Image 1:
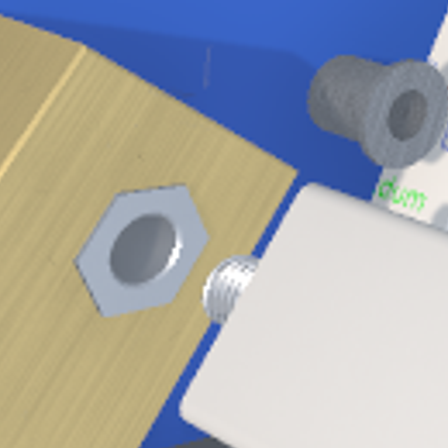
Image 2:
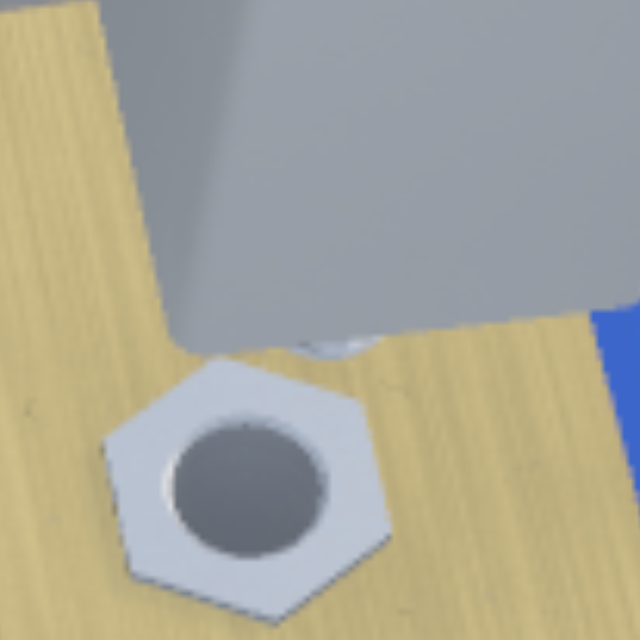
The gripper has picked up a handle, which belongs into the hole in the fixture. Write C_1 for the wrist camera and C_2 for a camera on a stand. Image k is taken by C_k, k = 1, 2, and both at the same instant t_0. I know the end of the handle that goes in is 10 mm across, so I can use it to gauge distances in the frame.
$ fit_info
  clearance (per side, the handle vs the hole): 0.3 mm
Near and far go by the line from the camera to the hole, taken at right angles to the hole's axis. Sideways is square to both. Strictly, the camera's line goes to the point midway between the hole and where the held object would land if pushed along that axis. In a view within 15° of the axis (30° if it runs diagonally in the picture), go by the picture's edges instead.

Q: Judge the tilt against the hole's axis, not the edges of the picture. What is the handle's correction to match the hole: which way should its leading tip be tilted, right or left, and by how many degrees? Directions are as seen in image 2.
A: Right, 4 degrees
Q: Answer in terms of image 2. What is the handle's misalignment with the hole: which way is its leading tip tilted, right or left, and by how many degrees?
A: Left, 4 degrees
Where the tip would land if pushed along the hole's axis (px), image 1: (130, 238)
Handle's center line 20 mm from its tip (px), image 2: (363, 137)
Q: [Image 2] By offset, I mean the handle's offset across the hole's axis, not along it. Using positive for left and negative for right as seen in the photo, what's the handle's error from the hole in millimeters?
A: -3.6 mm
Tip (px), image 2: (322, 299)
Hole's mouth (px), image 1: (146, 250)
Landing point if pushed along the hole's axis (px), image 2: (298, 485)
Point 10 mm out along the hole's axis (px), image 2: (254, 415)
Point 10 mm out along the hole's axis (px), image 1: (184, 269)
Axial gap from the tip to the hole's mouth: 25.4 mm
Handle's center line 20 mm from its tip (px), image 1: (319, 328)
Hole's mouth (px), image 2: (247, 485)
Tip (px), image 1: (232, 288)
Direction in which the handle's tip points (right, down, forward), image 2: [-0.04, 0.45, 0.89]
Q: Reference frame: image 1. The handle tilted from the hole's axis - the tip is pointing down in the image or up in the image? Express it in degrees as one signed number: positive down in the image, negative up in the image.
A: +1
